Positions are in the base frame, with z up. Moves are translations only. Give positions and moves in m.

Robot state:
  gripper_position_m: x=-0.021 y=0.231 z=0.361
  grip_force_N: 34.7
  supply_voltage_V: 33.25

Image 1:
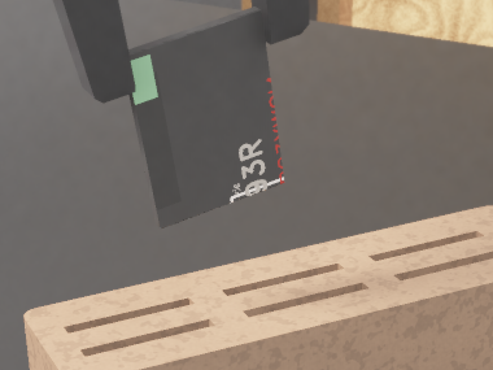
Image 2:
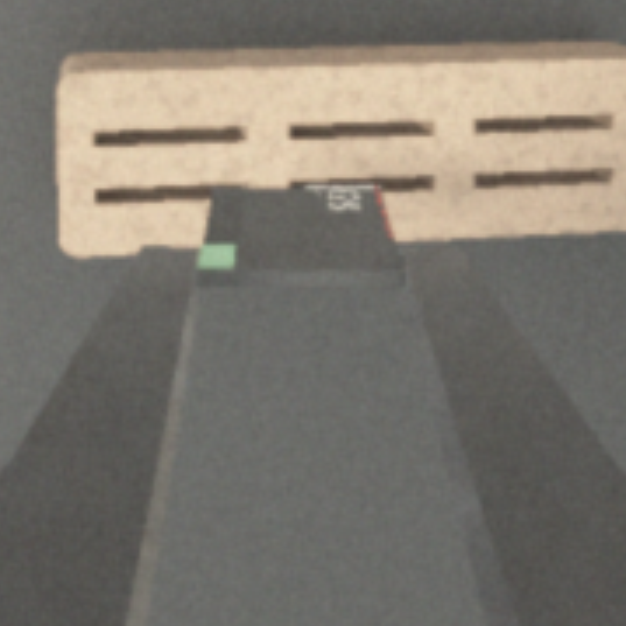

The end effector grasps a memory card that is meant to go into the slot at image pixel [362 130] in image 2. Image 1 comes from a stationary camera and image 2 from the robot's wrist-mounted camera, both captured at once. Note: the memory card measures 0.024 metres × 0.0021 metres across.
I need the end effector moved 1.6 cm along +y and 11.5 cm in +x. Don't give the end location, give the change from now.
x=0.115 y=0.016 z=0.000
